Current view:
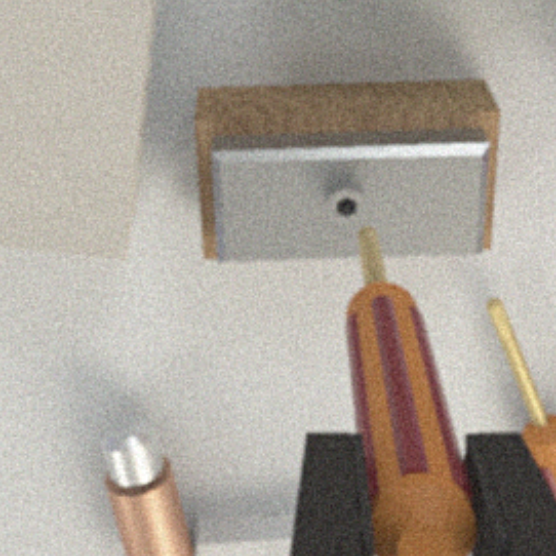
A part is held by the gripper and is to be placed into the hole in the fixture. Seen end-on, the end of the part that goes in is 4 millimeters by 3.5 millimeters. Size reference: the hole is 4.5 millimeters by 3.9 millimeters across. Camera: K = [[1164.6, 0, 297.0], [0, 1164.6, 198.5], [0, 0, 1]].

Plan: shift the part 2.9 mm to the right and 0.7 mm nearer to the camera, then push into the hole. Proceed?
No. That move goes the wrong way. Swing the part's tail end 11° further from the camera, pivoting on its tip. Move the part 2.9 mm to the left and 0.7 mm nearer to the camera. Then slide it straight in.
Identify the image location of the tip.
[367, 234]
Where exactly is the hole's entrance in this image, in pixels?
[346, 207]
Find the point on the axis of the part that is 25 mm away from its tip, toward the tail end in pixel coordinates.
[375, 282]
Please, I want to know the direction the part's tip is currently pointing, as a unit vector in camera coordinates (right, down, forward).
[0.00, -0.28, 0.96]
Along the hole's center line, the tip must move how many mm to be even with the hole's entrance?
10.7 mm
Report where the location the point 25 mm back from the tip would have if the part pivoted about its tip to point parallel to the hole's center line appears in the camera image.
[380, 308]
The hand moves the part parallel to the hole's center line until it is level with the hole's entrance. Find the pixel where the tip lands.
[362, 207]
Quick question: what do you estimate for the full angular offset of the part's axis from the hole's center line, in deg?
11
